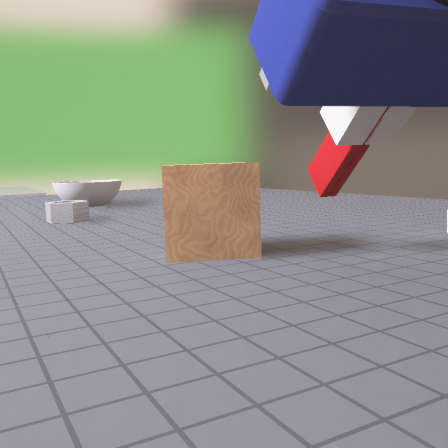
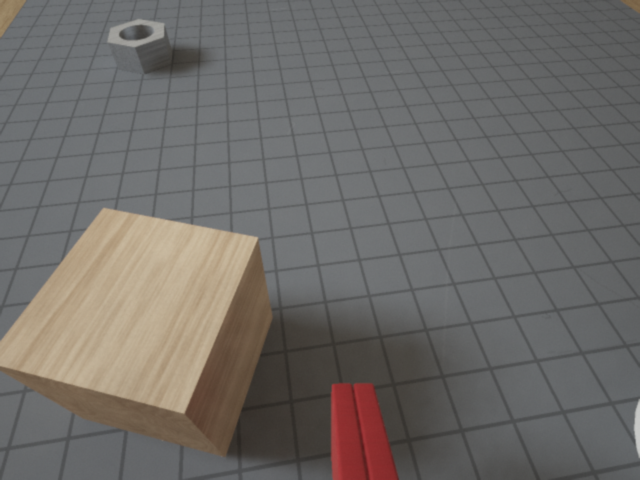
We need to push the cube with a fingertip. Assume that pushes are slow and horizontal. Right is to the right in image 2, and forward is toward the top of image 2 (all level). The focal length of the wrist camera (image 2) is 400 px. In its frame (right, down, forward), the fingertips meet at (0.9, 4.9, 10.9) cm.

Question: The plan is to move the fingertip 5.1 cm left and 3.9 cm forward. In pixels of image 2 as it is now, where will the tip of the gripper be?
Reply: (193, 291)

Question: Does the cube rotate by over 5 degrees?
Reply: Yes.
